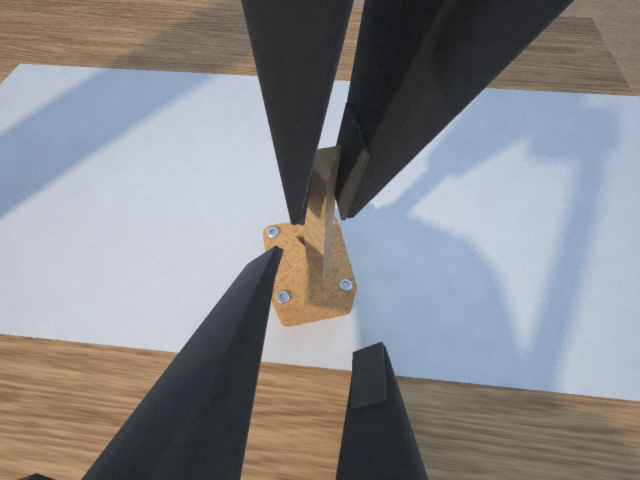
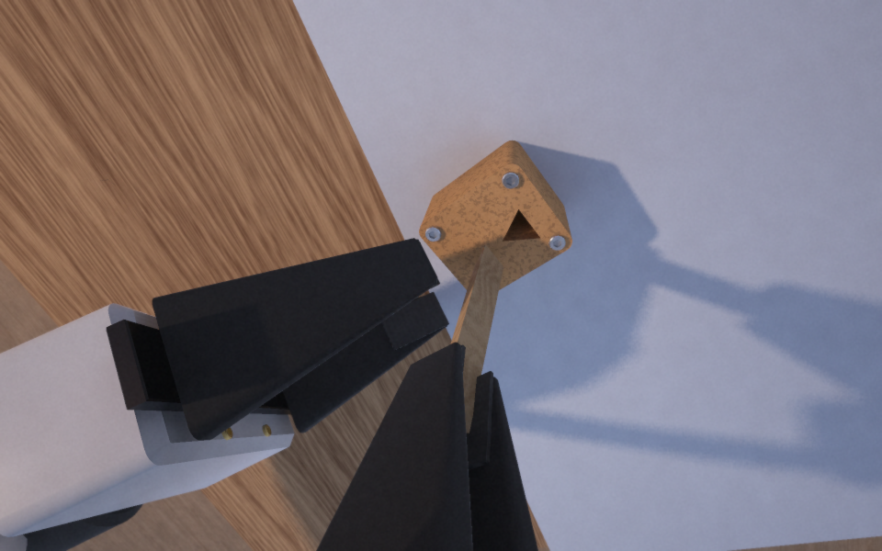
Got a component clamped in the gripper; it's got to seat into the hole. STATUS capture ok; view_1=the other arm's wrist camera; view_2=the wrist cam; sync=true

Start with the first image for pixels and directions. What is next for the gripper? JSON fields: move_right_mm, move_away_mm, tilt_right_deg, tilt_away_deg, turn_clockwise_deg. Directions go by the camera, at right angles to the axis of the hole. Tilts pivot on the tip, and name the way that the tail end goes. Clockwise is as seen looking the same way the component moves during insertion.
{"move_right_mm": -4.5, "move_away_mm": 16.6, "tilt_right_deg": 0, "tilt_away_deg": 6, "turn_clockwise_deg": 0}
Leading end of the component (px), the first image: (319, 265)
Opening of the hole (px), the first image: (310, 240)
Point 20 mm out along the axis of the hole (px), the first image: (308, 220)
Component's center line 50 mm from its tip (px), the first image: (320, 219)
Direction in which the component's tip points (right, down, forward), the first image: [0.00, 0.39, 0.92]
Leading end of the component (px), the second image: (487, 259)
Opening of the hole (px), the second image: (520, 229)
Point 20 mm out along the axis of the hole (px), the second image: (521, 253)
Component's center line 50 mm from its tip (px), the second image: (466, 340)
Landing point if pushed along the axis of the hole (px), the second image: (488, 255)
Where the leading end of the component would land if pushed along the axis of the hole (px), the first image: (319, 268)
